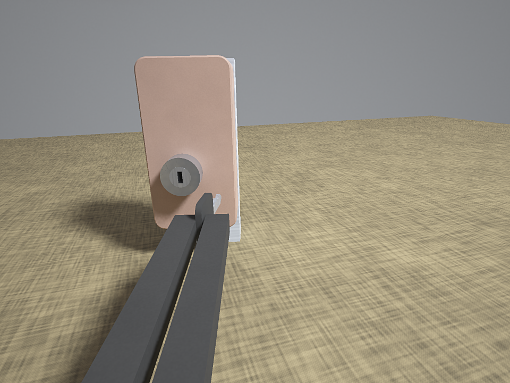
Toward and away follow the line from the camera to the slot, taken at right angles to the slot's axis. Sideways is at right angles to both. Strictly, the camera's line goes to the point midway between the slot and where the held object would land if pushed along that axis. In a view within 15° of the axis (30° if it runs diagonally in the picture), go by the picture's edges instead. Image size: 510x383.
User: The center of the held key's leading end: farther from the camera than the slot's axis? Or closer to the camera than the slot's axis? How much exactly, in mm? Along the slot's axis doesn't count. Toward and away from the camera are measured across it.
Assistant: 0.6 mm farther

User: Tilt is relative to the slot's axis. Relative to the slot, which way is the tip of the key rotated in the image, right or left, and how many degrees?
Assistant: Right, 6 degrees

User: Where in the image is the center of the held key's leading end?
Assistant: (219, 196)

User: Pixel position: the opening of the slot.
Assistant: (180, 177)

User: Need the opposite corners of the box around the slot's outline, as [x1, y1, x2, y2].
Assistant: [177, 171, 183, 183]

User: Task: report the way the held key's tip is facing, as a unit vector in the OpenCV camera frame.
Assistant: [0.10, -0.32, 0.94]

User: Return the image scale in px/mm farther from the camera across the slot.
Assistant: 1.6

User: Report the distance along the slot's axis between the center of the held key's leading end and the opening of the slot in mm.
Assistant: 0.3 mm

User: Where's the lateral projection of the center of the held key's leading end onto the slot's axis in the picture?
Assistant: (179, 177)

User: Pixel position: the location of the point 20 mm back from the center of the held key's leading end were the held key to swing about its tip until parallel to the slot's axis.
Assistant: (216, 209)

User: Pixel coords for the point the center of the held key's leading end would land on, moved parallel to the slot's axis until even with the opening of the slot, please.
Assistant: (219, 196)
